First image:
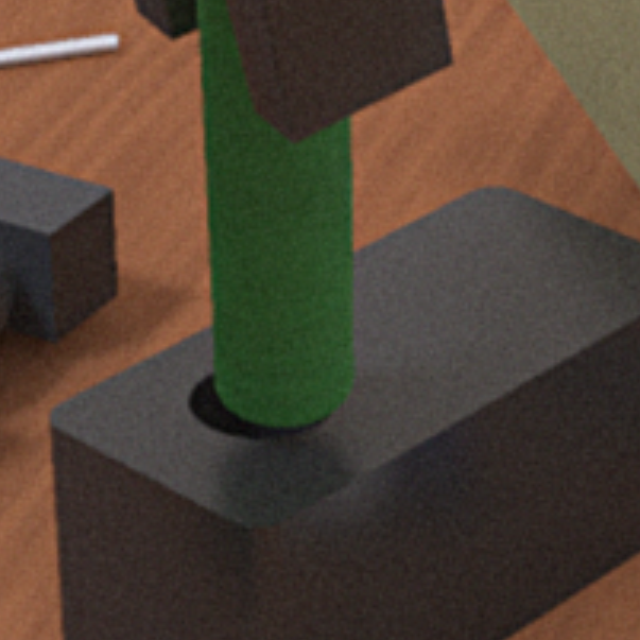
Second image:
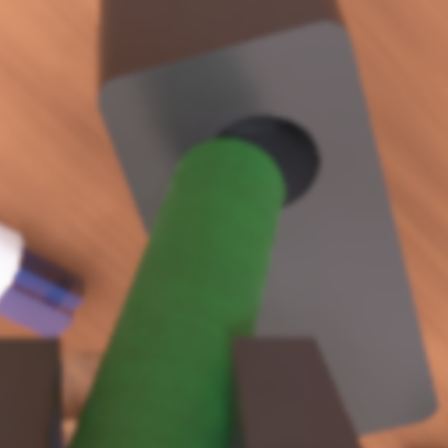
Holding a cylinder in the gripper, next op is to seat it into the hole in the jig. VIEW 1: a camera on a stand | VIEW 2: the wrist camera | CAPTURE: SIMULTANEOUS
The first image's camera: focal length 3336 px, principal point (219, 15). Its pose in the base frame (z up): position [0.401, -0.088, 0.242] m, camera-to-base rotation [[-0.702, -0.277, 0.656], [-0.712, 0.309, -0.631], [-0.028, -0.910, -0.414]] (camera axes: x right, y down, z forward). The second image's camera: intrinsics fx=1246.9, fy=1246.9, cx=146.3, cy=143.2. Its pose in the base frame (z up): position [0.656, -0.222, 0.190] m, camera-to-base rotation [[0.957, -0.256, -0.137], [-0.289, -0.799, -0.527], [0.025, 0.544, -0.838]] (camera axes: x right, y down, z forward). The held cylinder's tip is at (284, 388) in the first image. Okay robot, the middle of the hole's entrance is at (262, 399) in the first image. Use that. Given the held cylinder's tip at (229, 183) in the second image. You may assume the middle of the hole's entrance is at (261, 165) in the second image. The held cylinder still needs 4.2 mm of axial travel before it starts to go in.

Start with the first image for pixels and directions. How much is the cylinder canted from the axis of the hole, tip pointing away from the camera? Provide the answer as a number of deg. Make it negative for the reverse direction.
+15

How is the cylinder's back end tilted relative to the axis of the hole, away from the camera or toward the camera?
toward

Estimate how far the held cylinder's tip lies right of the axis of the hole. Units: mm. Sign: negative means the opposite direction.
+2.6

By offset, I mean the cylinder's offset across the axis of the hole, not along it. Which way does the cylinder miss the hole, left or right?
right

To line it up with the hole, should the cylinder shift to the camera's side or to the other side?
the other side

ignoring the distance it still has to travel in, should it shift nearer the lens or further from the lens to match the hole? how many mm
further from the lens, 4.4 mm
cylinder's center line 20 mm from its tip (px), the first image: (281, 263)
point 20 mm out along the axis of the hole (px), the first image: (258, 252)
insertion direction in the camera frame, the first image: [0.03, 0.91, 0.41]
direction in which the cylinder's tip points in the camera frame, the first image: [0.03, 0.78, 0.63]
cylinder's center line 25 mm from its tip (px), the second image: (203, 271)
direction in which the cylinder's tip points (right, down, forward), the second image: [0.20, -0.43, 0.88]
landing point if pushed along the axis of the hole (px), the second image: (227, 167)
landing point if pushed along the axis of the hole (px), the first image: (285, 418)

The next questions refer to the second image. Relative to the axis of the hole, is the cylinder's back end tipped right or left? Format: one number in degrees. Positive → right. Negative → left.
-11

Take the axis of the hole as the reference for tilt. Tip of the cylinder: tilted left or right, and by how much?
Right by 11°
